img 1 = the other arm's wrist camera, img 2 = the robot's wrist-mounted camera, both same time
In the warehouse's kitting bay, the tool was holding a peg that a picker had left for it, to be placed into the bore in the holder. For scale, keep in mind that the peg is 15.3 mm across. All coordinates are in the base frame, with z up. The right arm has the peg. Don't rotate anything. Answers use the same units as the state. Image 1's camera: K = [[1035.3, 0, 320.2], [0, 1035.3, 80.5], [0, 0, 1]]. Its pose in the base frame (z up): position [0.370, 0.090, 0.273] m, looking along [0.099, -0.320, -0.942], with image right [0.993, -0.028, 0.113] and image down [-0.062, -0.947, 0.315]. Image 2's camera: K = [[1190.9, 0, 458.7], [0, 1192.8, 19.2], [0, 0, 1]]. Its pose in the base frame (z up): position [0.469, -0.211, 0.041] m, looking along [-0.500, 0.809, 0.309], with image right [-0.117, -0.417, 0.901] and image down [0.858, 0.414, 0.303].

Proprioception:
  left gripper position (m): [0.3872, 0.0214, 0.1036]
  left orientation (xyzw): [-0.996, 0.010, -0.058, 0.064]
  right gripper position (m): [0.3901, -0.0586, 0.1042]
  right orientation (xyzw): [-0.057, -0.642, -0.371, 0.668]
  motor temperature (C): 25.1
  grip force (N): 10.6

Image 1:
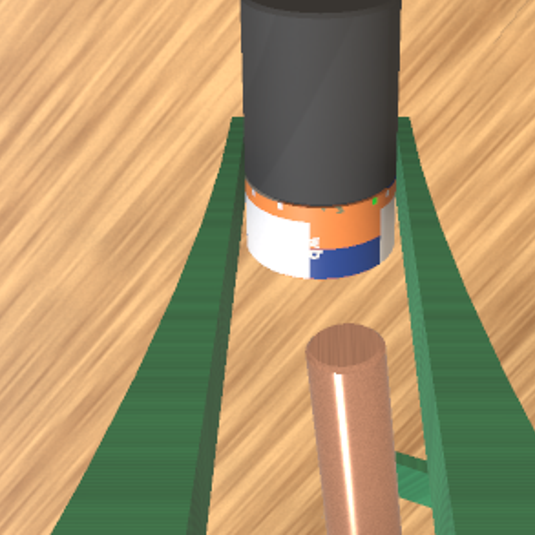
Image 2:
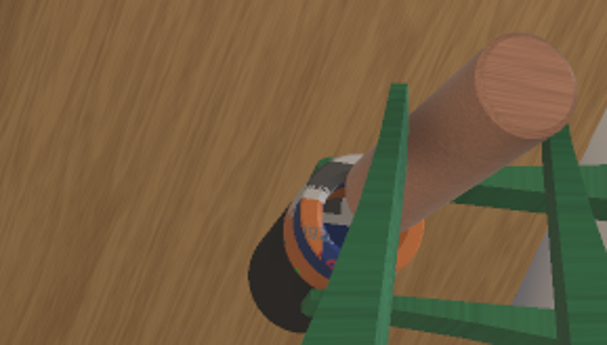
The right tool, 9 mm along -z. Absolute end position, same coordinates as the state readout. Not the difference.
[0.3901, -0.0586, 0.0952]
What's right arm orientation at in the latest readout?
[-0.057, -0.642, -0.371, 0.668]
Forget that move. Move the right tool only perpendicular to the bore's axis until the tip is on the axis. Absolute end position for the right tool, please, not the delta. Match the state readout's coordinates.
[0.3851, -0.0587, 0.1074]
